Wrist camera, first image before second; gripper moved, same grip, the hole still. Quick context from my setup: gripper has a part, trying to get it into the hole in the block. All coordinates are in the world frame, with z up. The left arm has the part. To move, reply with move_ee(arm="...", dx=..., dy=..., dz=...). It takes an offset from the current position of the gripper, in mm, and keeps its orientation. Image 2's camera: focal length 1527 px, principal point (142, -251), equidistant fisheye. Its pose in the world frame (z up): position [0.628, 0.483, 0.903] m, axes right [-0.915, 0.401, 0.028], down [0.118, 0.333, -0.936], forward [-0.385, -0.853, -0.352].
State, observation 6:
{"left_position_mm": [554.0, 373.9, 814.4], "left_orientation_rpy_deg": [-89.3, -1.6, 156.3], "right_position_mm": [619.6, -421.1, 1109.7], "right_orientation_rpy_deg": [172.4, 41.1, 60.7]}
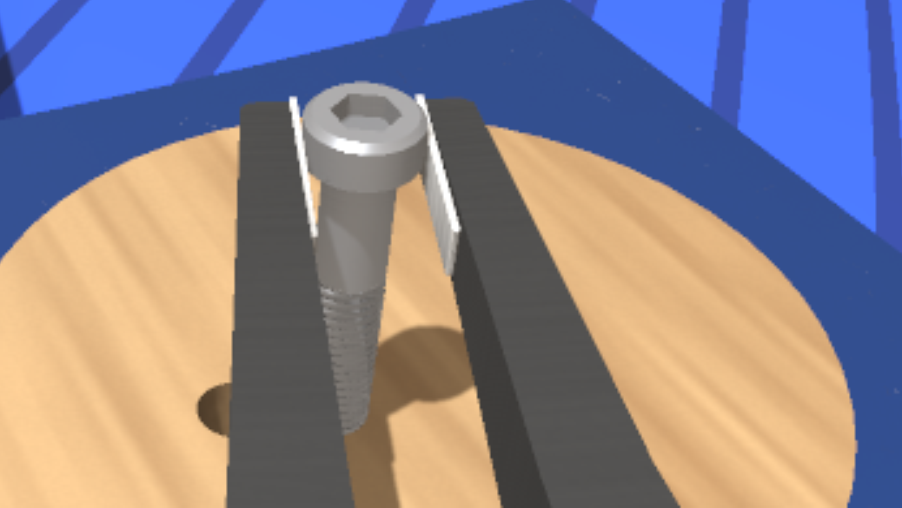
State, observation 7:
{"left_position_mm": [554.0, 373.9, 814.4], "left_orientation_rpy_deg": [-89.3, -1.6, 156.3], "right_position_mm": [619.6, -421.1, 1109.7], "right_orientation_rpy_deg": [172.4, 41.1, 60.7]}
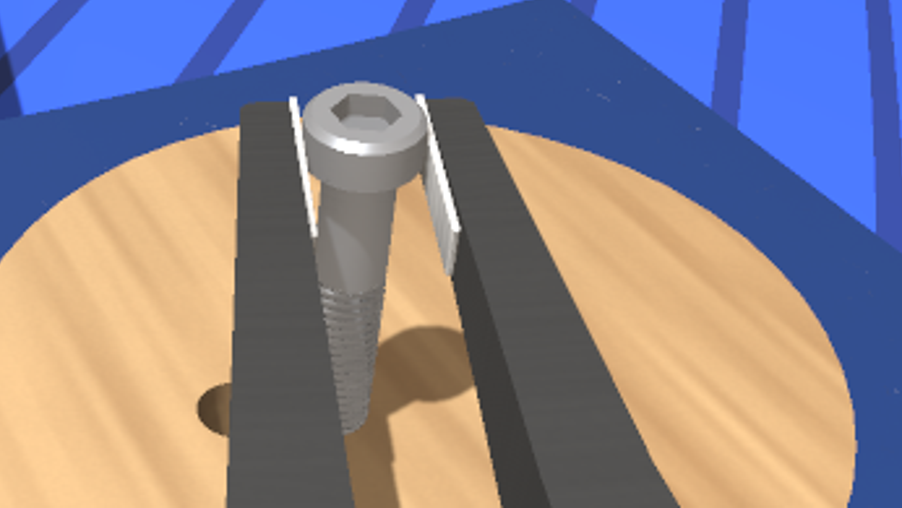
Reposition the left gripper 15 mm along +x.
move_ee(arm="left", dx=15.0, dy=0.0, dz=0.0)
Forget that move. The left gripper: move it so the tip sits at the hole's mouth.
move_ee(arm="left", dx=9.6, dy=-5.2, dz=-0.2)
